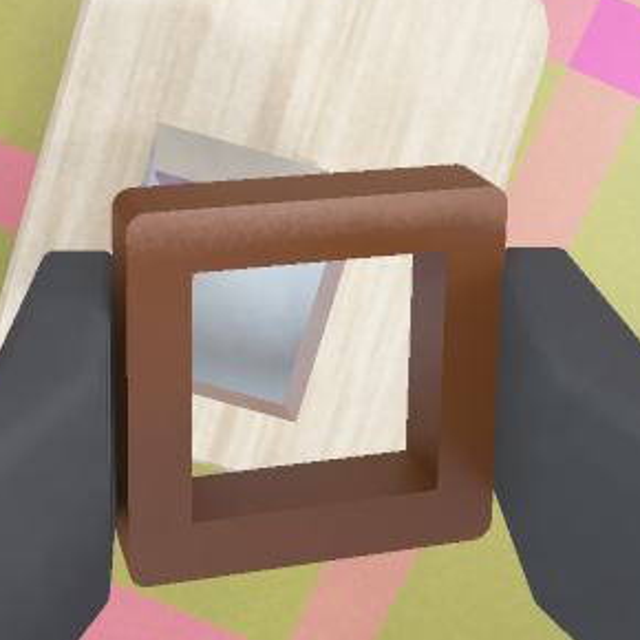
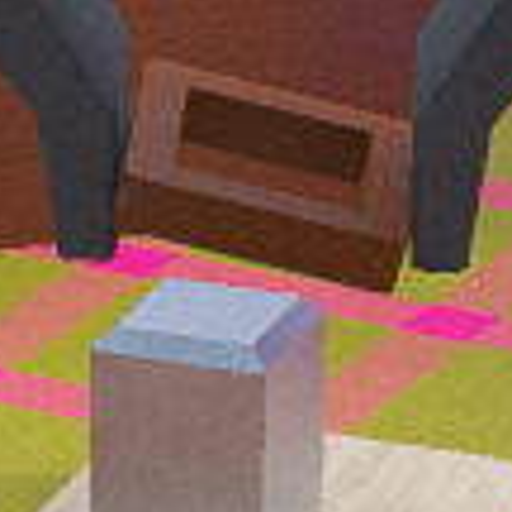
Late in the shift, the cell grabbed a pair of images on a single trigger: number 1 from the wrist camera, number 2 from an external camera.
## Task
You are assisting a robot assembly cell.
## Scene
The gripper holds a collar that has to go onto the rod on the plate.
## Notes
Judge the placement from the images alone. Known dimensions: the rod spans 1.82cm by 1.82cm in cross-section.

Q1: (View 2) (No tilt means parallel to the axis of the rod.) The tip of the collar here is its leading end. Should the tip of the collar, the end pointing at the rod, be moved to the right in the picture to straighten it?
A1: Yes

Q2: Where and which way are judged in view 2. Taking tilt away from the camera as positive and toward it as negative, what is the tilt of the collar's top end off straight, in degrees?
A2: -6°

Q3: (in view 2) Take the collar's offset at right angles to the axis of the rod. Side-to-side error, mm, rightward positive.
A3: 5 mm

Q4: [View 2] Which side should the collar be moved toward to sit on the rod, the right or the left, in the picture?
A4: left

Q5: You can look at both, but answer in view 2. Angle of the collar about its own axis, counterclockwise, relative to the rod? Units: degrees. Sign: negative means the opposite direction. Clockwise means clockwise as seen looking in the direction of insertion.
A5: +17

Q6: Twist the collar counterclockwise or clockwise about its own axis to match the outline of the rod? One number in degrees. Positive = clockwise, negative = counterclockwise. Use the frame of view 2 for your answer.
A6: +17
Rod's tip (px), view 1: (225, 305)
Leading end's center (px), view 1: (294, 350)
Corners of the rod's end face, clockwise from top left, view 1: (168, 203), (329, 249), (282, 404), (122, 360)
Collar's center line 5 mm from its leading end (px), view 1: (315, 380)
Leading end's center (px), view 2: (260, 202)
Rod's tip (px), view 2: (208, 310)
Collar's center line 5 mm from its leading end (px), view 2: (272, 156)
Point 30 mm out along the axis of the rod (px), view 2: (211, 18)
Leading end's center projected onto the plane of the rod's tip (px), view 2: (258, 311)
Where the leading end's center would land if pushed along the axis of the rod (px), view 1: (283, 301)
